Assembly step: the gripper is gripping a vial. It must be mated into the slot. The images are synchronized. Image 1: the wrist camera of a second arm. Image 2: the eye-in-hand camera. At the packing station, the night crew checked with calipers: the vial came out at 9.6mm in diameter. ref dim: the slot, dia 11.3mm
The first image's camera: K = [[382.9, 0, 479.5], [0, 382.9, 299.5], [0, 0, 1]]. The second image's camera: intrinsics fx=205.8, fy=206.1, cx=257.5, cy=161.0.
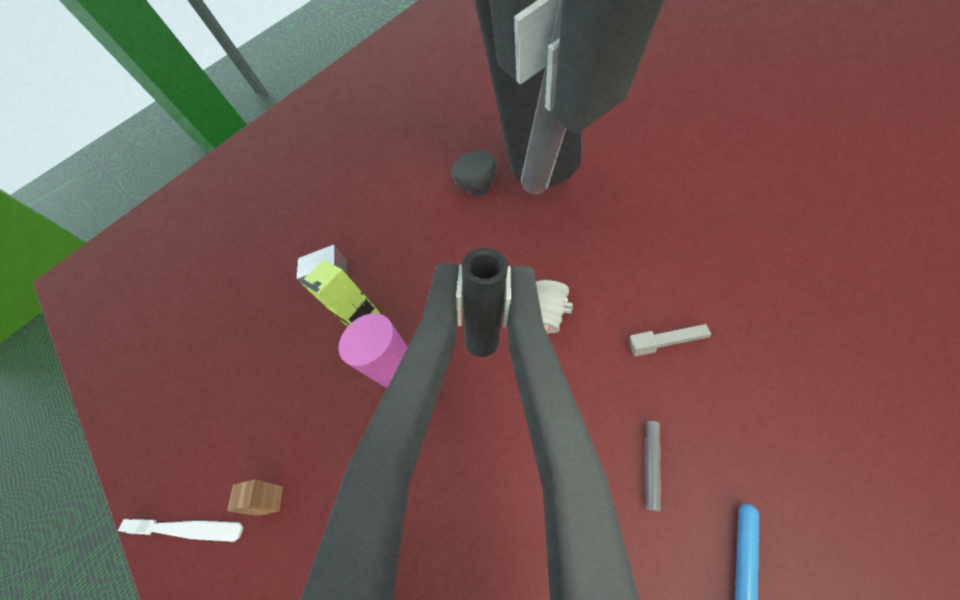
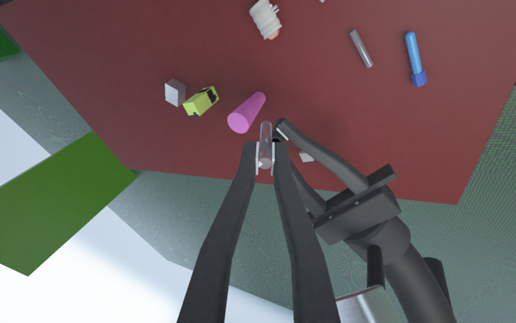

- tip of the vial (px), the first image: [534, 184]
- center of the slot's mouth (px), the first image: [484, 264]
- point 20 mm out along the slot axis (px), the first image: [486, 223]
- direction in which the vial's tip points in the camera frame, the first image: [-0.05, 0.40, 0.91]
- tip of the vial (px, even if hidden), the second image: [266, 125]
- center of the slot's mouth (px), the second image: [275, 143]
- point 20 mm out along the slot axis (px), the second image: [272, 152]
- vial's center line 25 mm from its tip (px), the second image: [265, 138]
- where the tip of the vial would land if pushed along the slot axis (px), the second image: [269, 118]
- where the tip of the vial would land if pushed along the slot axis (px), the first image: [528, 221]
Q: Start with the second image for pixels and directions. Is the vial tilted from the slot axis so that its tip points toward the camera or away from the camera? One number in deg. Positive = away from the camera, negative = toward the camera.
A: -2
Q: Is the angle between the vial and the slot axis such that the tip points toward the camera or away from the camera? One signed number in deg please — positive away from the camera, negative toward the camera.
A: -2
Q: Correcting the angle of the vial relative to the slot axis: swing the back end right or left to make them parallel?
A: left
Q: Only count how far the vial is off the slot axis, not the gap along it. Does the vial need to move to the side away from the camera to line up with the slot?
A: Yes
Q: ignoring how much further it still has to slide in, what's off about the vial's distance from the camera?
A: it's too close
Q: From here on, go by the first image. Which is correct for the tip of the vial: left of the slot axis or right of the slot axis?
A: right
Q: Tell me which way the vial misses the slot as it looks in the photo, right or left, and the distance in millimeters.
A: Right, 14.2 millimeters
